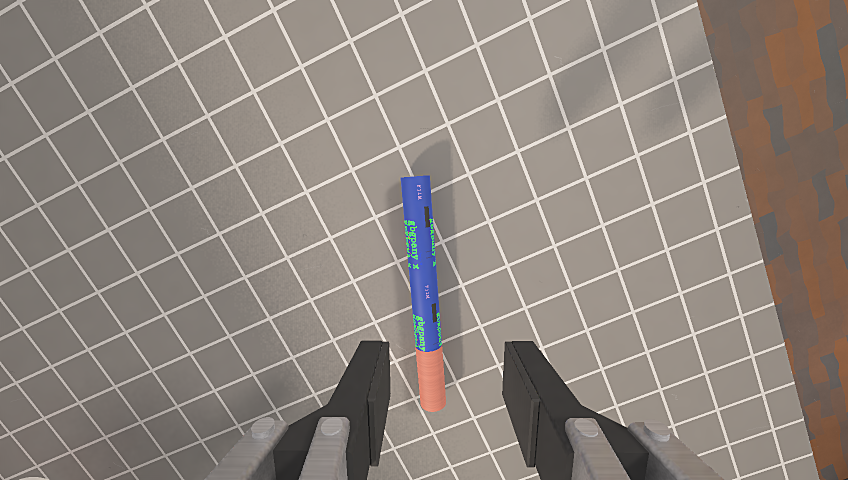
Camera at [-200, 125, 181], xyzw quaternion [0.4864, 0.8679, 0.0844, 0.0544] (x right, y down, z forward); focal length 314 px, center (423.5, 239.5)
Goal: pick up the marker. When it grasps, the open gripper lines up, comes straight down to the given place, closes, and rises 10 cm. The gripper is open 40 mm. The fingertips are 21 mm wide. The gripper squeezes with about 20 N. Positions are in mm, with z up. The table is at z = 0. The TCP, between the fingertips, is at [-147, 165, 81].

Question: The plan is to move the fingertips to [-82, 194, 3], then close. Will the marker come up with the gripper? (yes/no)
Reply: yes

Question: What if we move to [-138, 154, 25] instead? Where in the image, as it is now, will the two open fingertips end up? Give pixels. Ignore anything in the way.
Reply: [375, 305] and [450, 305]
